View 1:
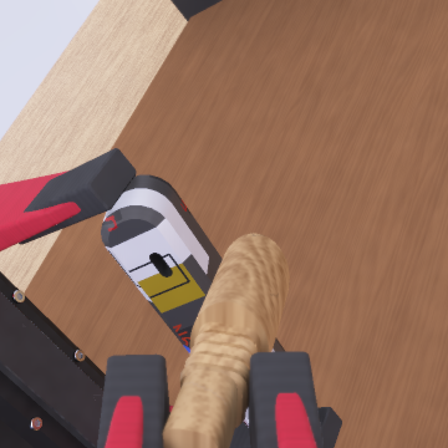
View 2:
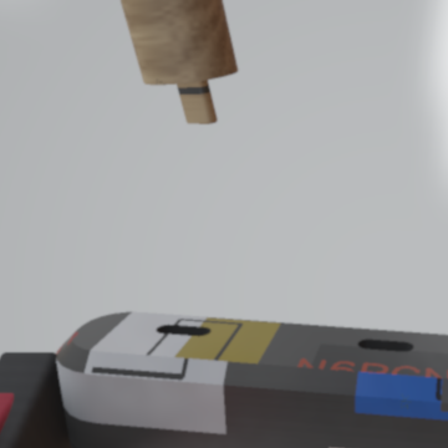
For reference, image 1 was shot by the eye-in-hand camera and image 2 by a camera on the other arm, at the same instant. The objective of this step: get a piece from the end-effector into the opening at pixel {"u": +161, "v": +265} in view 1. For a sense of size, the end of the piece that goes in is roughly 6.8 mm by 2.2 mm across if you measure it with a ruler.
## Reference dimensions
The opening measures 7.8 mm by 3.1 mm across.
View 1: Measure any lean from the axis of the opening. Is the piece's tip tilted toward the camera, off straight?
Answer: No.
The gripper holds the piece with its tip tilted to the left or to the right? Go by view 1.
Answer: The tip is tilted to the right.
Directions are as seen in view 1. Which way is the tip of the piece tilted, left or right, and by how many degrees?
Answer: Right, 10 degrees
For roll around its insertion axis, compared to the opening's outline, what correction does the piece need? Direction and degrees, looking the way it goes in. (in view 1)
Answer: Counterclockwise 29°
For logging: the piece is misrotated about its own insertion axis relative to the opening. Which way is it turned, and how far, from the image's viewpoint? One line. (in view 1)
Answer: clockwise 29 degrees
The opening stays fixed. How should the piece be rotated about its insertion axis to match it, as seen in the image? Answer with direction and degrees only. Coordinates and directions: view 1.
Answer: counterclockwise 29 degrees
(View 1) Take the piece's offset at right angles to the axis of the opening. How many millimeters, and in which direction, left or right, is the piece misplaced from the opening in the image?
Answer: 21 mm, right
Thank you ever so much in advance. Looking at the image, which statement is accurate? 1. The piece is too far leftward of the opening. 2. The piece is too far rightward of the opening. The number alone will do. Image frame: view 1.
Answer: 2
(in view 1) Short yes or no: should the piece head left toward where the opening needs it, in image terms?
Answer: Yes
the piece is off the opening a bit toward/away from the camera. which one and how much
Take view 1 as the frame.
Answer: toward, 24 mm
